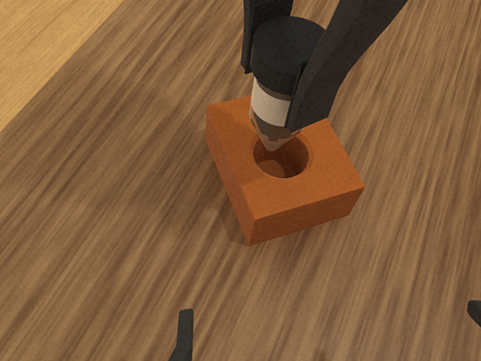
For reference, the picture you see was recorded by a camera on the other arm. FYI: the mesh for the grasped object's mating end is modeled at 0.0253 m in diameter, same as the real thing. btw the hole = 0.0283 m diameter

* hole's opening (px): (281, 152)
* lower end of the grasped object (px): (271, 145)
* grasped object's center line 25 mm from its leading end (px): (278, 112)
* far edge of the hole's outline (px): (286, 130)
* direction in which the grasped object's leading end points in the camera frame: [-0.09, 0.52, 0.85]
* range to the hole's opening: 24.4 cm
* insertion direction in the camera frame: [-0.09, 0.52, 0.85]
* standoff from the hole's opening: 10.2 mm
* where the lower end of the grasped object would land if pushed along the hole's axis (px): (268, 157)

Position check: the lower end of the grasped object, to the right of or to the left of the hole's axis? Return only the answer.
left

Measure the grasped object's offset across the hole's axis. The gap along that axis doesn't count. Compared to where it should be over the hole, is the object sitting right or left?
left

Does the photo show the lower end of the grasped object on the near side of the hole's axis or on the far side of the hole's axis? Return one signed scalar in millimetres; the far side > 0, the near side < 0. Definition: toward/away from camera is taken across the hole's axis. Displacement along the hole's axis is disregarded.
-5.4

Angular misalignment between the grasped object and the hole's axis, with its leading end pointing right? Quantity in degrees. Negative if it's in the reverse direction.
0
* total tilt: 0 degrees
